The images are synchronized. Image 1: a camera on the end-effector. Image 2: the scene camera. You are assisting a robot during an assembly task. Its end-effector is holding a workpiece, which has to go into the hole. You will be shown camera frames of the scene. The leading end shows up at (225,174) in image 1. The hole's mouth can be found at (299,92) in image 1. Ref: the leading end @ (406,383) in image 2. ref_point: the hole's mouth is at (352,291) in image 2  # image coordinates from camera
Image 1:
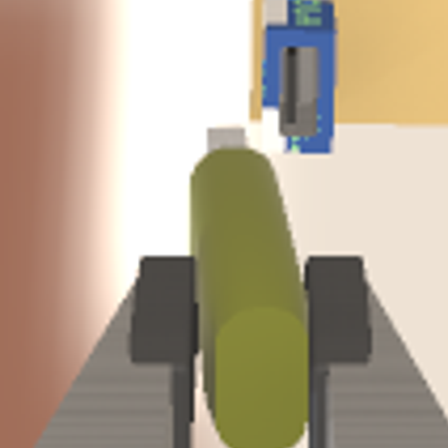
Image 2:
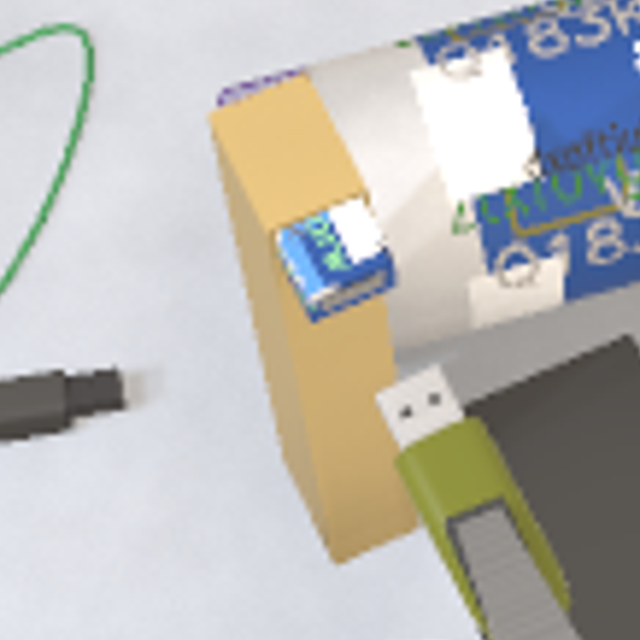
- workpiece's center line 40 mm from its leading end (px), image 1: (254,340)
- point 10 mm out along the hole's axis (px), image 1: (301,120)
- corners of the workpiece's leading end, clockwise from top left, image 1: (206,126), (244,125), (244,221), (206,223)
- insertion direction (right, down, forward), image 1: [0.00, -0.19, 0.98]
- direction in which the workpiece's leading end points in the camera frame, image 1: [-0.09, -0.17, 0.98]
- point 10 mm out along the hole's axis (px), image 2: (375,335)
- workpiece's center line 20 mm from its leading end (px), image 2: (457,481)
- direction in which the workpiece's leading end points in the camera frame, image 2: [-0.44, -0.74, 0.51]
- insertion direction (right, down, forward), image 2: [-0.42, -0.70, 0.58]
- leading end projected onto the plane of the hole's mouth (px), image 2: (345,265)
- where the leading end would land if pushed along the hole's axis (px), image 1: (229,93)
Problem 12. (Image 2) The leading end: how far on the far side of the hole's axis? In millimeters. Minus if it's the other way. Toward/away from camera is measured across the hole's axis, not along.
-9
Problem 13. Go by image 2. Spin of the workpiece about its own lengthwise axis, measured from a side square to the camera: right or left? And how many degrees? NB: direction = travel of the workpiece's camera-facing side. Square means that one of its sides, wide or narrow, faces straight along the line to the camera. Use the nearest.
Hard to tell from this view: probably between 28° left and 12° right. A closer look or another angle would help.
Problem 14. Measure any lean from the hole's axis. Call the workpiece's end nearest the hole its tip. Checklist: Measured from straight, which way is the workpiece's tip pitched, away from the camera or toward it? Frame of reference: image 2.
The tip is pitched 5° toward the camera.
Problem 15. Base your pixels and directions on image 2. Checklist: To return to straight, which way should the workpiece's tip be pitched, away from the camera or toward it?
The tip should be pitched 5° away from the camera.
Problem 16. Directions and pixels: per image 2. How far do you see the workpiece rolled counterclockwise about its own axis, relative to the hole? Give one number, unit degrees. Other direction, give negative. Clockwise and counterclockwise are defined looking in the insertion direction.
+2
